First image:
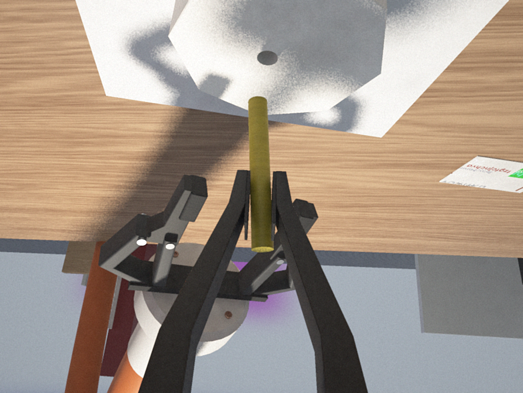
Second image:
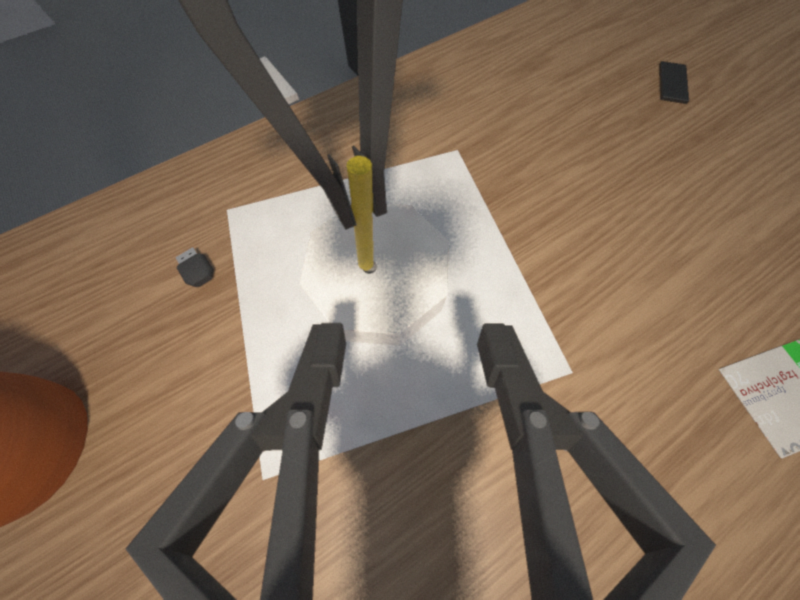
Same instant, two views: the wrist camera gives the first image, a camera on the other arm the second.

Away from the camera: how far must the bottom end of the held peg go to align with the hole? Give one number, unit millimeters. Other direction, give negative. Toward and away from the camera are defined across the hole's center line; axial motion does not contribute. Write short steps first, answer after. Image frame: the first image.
The first image: tip at [257, 101], hole at [267, 58]
The second image: tip at [365, 263], hole at [369, 266]
Let g be the gap along the axis, d the offset away from the first image's camera, and s the offset to the right in the first image
s ≈ -2.8 mm
In the first image it looks 17.9 mm out along the axis: 0.75 g + 0.66 d + 0.01 s = 17.9
In the second image it looks 2.2 mm out along the axis: 0.47 g - 0.87 d + 0.17 s = 2.2
Solving: g = 18.0 mm, d = 6.7 mm
So: -6.7
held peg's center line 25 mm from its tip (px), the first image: [259, 153]
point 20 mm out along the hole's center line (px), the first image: [264, 96]
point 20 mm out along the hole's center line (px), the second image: [365, 249]
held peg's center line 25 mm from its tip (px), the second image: [363, 235]
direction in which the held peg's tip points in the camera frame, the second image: [-0.07, 0.39, 0.92]
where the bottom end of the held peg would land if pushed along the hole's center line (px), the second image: [369, 278]
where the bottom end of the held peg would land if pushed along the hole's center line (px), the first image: [260, 68]
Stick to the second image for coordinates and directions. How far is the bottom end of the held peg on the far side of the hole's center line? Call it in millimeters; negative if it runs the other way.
-7.1
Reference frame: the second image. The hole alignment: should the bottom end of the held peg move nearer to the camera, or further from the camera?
further
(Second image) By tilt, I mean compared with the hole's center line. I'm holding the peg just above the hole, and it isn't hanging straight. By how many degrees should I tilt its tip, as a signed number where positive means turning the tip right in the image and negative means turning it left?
5°
